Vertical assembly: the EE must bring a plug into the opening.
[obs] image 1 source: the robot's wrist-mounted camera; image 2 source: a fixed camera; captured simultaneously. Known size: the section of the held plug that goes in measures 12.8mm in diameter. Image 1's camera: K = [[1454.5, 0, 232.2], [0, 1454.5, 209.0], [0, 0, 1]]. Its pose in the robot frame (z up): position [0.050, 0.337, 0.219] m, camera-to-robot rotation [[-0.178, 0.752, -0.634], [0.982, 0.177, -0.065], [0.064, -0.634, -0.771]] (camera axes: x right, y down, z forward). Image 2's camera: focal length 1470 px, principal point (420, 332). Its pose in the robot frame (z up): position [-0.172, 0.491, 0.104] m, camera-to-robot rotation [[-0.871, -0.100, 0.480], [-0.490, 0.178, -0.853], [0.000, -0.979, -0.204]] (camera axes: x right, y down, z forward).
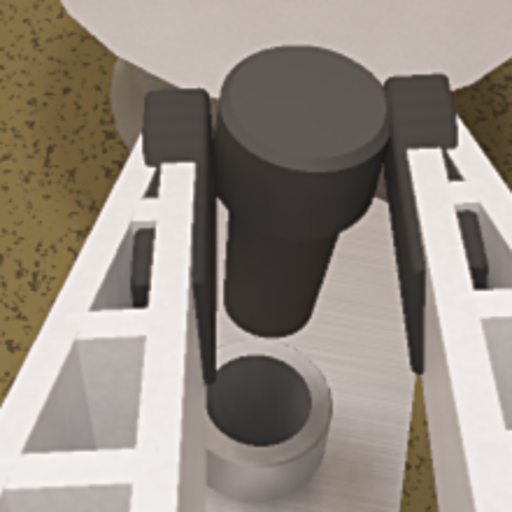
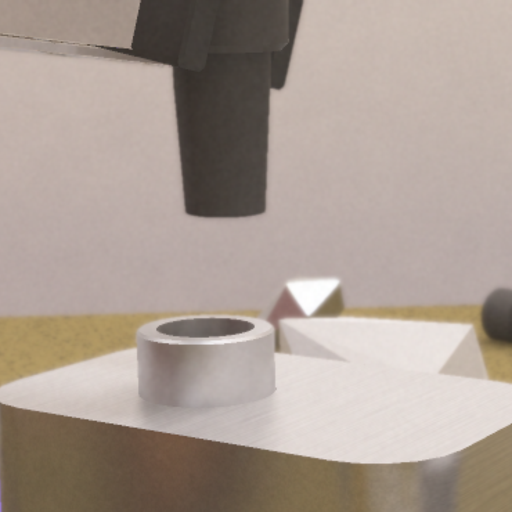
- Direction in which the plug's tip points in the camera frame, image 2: [0.00, 0.97, 0.24]
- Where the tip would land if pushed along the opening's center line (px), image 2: (228, 329)
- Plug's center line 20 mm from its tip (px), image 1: (290, 190)
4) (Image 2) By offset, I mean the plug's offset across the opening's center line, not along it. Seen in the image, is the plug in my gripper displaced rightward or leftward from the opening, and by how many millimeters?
Rightward, 3 mm
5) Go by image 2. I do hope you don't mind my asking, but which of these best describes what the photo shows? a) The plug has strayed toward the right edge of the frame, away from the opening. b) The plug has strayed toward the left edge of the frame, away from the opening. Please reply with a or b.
a
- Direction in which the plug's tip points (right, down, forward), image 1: [-0.10, 0.64, 0.76]
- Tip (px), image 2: (225, 211)
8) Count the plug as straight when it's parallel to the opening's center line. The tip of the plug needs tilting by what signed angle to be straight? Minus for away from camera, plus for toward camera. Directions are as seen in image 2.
+2°
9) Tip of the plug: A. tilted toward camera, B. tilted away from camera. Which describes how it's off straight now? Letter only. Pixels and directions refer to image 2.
B
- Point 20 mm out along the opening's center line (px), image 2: (201, 182)
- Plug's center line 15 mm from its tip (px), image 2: (222, 99)
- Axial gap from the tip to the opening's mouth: 16 mm
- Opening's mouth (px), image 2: (205, 327)
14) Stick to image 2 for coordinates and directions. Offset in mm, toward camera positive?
2 mm
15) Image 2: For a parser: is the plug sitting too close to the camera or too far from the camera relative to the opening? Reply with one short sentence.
It is too close to the camera.
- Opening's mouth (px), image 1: (258, 399)
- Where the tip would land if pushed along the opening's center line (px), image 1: (257, 375)
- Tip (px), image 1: (268, 301)
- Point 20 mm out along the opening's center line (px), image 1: (271, 306)
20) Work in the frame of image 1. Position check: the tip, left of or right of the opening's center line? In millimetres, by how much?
0 mm
